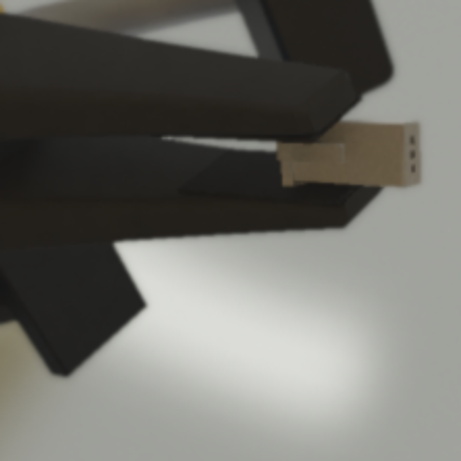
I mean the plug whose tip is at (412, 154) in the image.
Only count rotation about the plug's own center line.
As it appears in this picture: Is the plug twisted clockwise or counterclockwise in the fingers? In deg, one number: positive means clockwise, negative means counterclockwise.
26

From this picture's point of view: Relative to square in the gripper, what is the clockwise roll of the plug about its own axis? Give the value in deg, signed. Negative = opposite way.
26

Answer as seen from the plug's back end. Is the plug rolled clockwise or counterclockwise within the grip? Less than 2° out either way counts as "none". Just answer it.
counterclockwise

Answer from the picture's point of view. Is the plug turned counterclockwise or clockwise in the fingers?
clockwise
